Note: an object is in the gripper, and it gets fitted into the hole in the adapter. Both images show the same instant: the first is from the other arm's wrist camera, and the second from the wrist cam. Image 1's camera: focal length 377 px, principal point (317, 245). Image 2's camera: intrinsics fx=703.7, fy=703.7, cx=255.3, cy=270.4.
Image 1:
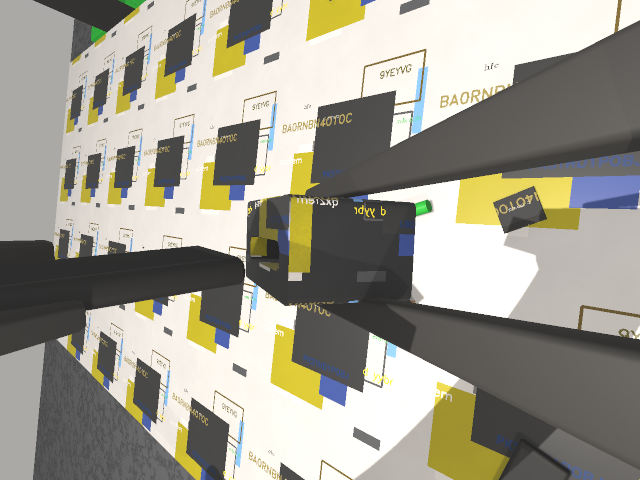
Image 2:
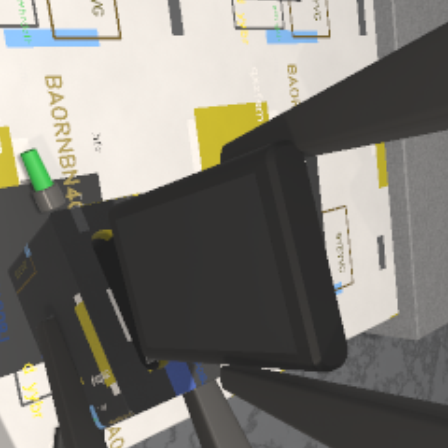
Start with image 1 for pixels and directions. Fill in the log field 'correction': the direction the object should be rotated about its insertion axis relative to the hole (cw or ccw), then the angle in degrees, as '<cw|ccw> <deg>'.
ccw 2
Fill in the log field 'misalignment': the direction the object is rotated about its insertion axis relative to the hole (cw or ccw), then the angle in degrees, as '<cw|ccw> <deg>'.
cw 2
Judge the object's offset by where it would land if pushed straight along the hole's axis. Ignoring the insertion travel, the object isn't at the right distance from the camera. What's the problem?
It's too far from the camera.
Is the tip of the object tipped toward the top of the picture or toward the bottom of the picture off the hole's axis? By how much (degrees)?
7° up
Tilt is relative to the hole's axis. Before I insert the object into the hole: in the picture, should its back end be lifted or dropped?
Lifted
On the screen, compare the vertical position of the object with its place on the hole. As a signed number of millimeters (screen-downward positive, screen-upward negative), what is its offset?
+4.0 mm
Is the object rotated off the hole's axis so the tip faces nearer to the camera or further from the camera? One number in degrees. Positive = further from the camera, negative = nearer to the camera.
+14
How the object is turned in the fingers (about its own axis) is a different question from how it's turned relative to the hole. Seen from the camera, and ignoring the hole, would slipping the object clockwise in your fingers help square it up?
Yes
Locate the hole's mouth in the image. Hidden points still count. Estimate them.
(262, 251)
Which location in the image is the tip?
(219, 262)
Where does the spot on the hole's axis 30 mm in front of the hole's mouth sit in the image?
(171, 250)
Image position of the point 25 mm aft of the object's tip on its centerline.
(140, 272)
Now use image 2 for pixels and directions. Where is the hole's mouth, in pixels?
(130, 298)
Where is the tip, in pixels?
(138, 281)
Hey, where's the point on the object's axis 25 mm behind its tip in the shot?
(183, 274)
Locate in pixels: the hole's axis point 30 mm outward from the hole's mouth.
(179, 260)
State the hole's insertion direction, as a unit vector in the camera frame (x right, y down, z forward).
[-0.54, 0.34, 0.77]
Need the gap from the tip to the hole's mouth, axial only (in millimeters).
14.7
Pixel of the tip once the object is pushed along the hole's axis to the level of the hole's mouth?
(116, 298)
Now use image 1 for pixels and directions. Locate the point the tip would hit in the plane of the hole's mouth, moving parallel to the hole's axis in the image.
(261, 262)
